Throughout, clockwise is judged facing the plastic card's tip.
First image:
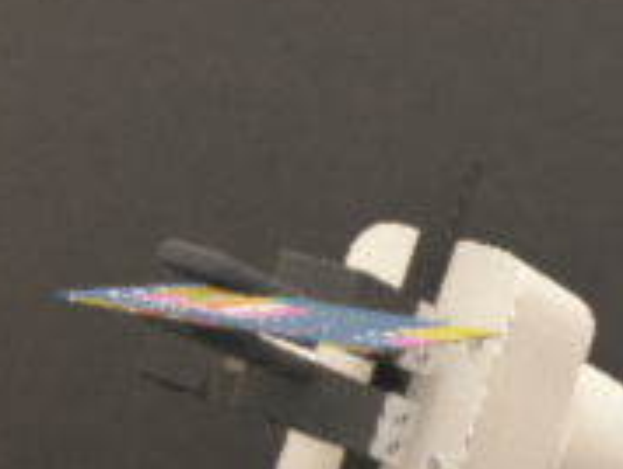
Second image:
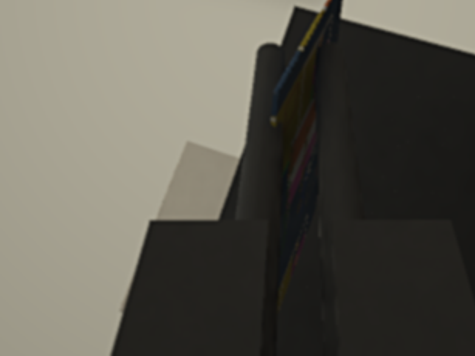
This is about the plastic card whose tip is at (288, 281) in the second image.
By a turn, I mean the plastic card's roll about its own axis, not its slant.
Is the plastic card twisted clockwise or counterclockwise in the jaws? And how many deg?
counterclockwise, 17°
